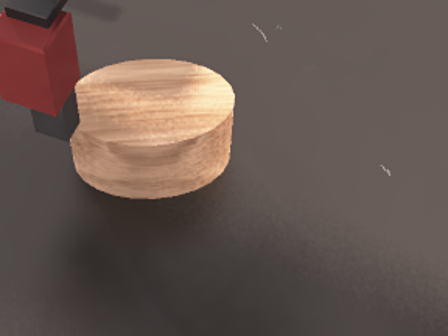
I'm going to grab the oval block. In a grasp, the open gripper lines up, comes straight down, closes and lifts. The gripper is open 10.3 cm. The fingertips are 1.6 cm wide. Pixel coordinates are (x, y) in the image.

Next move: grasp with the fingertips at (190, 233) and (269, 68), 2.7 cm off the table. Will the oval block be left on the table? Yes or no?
Yes
